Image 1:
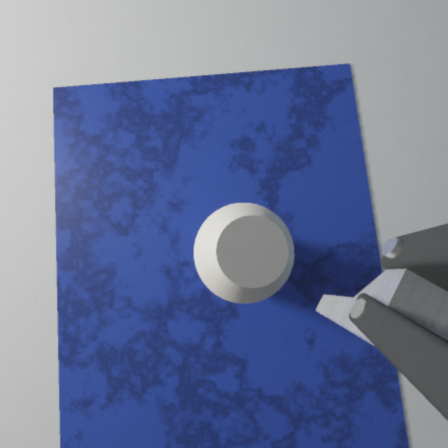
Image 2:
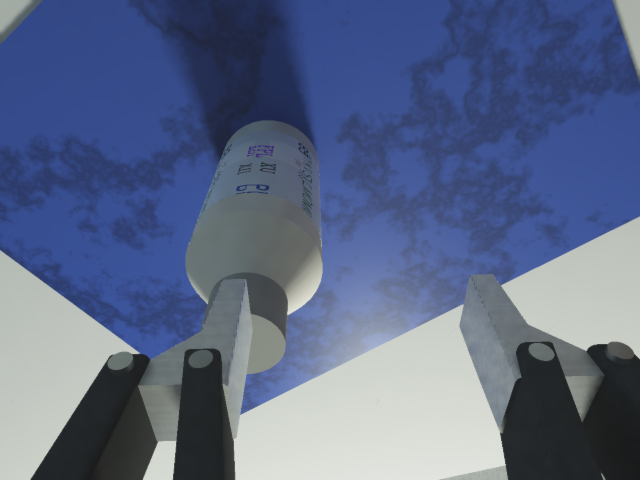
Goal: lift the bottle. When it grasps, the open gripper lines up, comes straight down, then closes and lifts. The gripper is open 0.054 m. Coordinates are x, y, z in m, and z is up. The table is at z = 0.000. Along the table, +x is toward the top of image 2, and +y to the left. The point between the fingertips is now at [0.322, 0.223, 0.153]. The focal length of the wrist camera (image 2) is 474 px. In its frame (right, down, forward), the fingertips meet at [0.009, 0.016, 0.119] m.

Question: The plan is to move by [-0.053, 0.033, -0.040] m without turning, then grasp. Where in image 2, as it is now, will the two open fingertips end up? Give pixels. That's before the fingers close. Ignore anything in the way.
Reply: [186, 340] and [328, 337]

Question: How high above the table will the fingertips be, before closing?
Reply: 0.113 m

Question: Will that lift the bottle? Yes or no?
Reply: No
